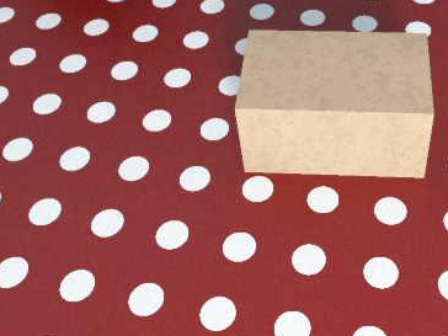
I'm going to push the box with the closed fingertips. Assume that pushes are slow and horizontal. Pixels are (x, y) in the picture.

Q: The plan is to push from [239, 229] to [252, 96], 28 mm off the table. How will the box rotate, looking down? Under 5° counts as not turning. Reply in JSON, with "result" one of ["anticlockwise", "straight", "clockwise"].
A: {"result": "clockwise"}
